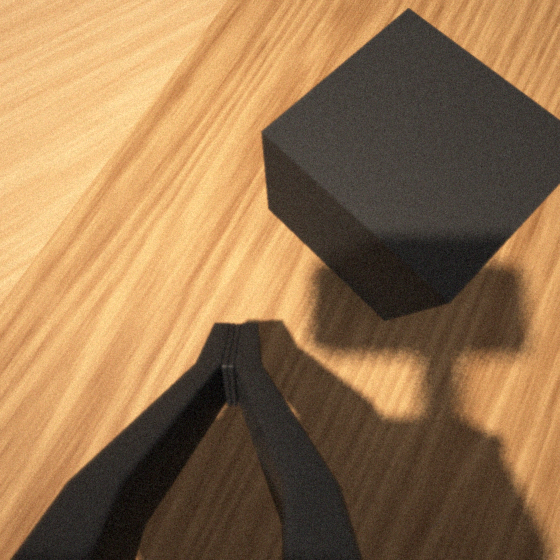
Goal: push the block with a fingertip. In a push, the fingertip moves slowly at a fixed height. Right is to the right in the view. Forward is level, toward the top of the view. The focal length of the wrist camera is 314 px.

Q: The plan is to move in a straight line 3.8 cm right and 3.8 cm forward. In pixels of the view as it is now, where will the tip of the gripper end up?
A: [355, 226]

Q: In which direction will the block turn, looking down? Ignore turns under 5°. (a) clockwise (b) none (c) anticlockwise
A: b
